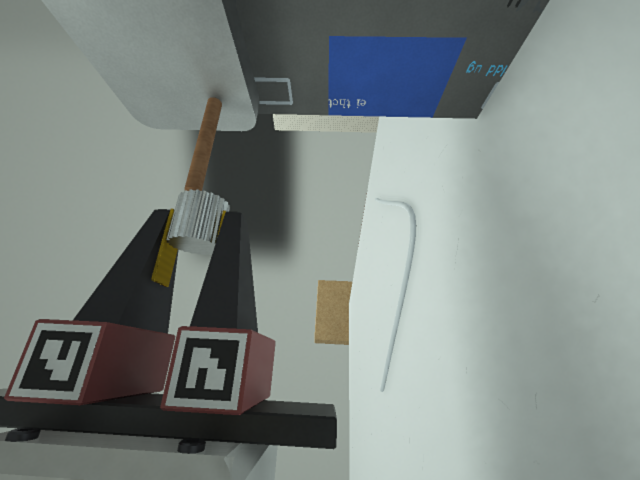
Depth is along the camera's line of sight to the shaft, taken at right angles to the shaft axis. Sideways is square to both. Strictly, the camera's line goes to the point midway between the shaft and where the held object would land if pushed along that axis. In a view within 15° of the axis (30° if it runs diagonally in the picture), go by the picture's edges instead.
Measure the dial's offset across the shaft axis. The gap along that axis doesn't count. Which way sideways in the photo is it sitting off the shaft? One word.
right
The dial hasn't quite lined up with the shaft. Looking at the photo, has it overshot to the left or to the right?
It has overshot to the right.
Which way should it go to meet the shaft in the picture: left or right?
Left
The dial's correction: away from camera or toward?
Away from the camera.
